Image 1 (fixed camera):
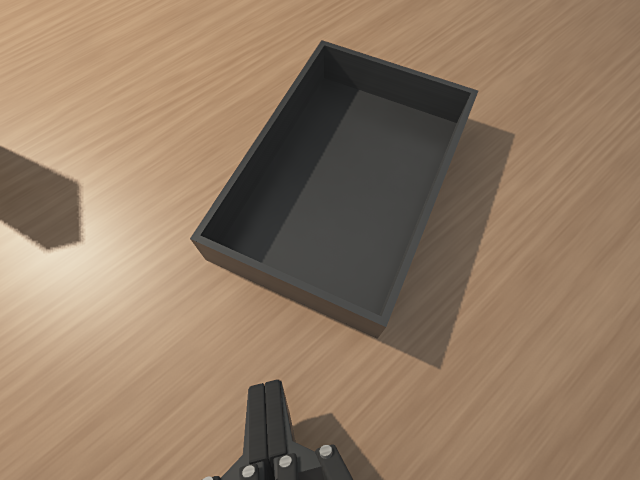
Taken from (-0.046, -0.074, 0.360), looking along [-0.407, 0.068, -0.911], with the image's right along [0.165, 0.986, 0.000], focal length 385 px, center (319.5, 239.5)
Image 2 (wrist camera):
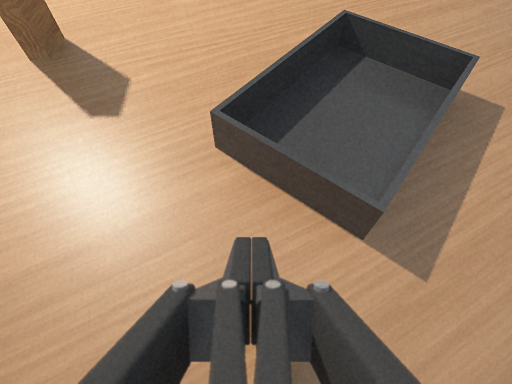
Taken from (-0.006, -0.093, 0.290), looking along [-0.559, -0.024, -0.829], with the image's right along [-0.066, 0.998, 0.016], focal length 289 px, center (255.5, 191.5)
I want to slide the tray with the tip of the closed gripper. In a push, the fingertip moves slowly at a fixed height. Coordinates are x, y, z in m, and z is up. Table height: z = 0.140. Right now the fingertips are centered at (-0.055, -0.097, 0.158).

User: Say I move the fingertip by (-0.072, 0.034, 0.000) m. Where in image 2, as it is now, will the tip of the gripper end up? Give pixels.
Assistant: (316, 152)

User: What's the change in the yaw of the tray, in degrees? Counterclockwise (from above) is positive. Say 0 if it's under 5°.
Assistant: 0

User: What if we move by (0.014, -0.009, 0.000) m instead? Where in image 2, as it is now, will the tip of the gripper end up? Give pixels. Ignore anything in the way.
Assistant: (228, 290)

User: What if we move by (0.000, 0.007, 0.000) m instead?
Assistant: (265, 262)

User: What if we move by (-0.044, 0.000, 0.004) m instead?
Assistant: (257, 182)

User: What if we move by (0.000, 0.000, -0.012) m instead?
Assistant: (251, 269)
